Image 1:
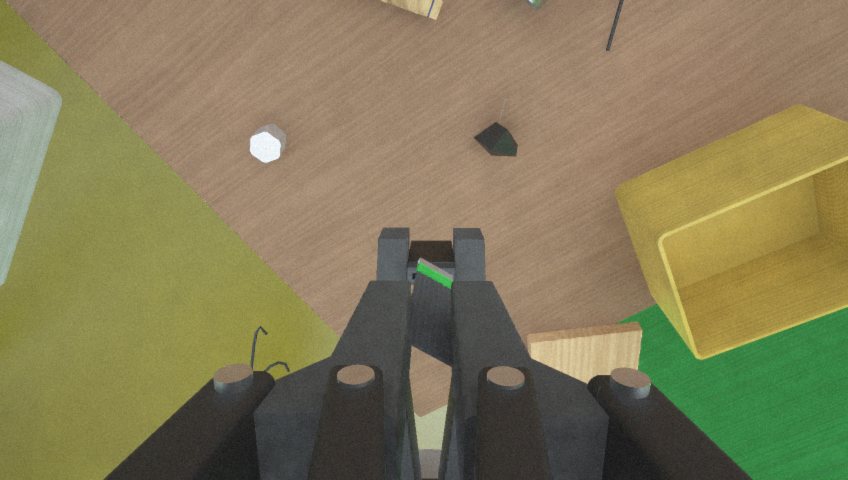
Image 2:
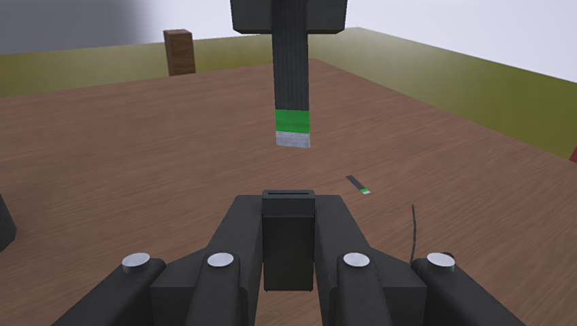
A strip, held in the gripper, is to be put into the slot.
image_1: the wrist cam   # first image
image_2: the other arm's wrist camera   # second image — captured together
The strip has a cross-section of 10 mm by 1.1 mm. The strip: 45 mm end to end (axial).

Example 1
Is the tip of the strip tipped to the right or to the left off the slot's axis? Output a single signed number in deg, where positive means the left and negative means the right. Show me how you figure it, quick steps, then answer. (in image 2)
Tip at (293, 146)
30 mm back along its center line: (289, 29)
If it were straight, that would be at (293, 29)
The difference has a component of 4.3 px to the left
At about 4.01 px/mm, that's 4.3 / 4.01 = 1.1 mm
Its back end leans asin(1.1 / 30) = 2° that way, so its tip points to the right
Final answer: -2

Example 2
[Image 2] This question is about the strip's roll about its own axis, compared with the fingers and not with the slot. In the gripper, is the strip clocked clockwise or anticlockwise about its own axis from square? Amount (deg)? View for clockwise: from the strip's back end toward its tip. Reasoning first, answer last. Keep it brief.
Across its tip, its midline runs from (277, 144) to (309, 147)
Square in the fingers, that would run from (274, 146) to (311, 145)
So it's rolled about 30° clockwise
Final answer: clockwise, 30 degrees

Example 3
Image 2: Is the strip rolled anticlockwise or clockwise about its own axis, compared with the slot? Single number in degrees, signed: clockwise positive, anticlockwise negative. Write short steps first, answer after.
Across its tip, its midline runs from (277, 144) to (309, 147)
Matched to the slot, that would run from (274, 146) to (311, 145)
So it's rolled about 30° clockwise
Final answer: +30

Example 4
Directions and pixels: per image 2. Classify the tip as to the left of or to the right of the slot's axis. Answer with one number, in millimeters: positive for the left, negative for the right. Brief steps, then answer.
Tip at (293, 146), slot at (288, 192)
Gap along the axis ≈ 11.2 mm
Pushed straight in, it lands at (292, 184)
Its miss has a component of 4.3 px to the right
Scale that way ≈ 3.62 px/mm
Offset = 4.3 / 3.62 = 1.2 mm
Final answer: -1.2

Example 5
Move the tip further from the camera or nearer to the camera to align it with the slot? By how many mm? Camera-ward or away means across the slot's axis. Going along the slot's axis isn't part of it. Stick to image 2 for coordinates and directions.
nearer, 6.5 mm

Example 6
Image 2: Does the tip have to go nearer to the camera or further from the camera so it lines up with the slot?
nearer
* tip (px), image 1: (435, 268)
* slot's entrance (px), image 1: (431, 276)
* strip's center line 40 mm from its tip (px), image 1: (429, 338)
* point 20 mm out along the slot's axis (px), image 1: (430, 304)
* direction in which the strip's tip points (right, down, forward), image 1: [0.05, -0.28, 0.96]
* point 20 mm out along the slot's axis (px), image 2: (288, 118)
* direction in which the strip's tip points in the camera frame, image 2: [0.04, 0.95, 0.30]
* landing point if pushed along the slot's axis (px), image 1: (435, 255)

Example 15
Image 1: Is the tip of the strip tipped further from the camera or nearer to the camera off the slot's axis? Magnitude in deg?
0 degrees

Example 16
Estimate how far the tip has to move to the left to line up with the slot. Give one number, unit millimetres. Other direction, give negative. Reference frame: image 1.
+1.3

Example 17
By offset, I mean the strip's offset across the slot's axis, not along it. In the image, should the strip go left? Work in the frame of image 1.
Yes

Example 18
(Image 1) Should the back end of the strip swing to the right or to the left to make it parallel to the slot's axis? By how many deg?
right, 2 degrees
